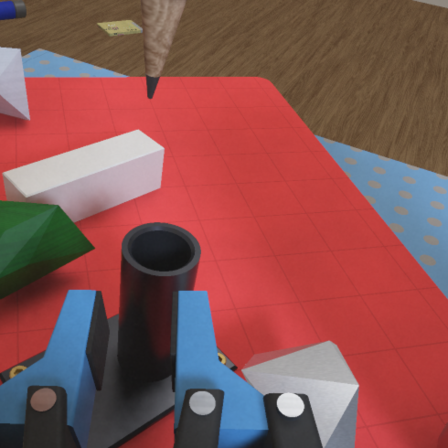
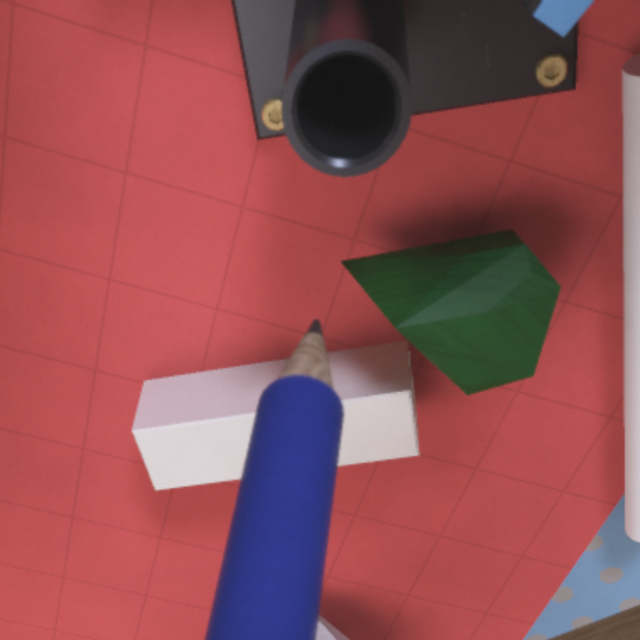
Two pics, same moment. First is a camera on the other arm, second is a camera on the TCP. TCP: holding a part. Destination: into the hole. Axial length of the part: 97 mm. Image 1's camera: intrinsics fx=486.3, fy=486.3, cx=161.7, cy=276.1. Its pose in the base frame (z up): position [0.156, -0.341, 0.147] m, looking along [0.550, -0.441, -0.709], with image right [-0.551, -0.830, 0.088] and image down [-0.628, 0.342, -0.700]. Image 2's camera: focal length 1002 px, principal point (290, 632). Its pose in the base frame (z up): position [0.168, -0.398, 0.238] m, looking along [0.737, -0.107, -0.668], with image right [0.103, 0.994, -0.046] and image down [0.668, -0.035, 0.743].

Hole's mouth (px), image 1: (161, 247)
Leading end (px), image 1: (149, 97)
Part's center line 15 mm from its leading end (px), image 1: (157, 37)
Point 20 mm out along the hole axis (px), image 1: (168, 189)
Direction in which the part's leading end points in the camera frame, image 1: [-0.14, 0.72, 0.68]
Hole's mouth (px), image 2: (346, 111)
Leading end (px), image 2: (316, 322)
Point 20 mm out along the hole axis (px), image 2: (345, 160)
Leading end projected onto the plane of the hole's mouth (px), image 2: (321, 224)
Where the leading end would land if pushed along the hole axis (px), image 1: (142, 203)
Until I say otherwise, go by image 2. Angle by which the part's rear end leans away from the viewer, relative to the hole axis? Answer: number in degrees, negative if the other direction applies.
0
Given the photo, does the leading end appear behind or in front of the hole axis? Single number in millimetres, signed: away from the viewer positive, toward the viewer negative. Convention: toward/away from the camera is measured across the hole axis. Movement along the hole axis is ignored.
20.3
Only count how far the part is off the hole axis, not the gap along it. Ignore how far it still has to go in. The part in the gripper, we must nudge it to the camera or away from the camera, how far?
To the camera, 20.3 mm.
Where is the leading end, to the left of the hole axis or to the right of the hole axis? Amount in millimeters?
3.7 mm left
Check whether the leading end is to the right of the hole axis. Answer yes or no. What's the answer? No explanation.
No
